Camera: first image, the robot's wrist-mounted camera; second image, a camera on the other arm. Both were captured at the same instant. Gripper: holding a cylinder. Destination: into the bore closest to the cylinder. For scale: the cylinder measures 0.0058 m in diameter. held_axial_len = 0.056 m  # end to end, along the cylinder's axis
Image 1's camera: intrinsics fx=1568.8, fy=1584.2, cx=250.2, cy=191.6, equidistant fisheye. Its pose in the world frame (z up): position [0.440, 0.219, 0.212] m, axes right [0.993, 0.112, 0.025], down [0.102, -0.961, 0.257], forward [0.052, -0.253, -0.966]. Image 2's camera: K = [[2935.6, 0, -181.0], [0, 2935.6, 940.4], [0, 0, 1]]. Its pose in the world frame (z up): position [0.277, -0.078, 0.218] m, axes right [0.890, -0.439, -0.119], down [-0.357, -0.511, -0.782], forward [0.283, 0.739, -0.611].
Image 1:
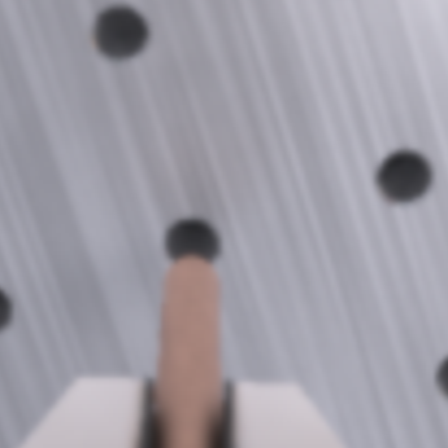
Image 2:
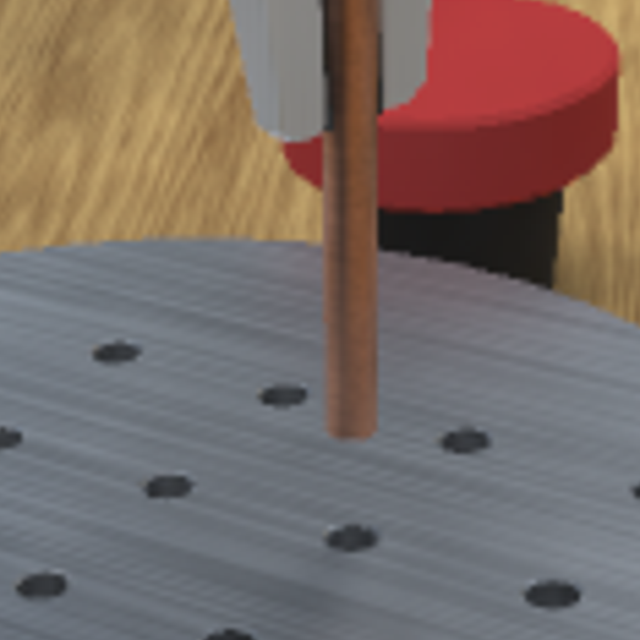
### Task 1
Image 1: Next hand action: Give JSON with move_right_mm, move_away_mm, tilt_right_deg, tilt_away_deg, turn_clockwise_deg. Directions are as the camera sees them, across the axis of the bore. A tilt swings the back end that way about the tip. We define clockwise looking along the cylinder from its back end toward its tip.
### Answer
{"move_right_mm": -0.1, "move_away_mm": 0.0, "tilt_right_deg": 0, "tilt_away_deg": 0, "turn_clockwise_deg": 0}
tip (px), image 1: (191, 283)
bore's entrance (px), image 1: (191, 245)
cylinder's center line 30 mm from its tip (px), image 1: (188, 393)
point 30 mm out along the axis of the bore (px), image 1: (188, 337)
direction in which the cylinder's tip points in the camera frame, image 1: [-0.03, -0.26, 0.97]
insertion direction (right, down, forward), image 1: [-0.02, -0.26, 0.97]
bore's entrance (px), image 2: (352, 536)
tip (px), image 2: (351, 428)
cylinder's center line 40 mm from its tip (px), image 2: (349, 84)
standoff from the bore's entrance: 14 mm
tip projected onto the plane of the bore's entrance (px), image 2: (352, 535)
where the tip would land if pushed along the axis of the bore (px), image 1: (192, 245)
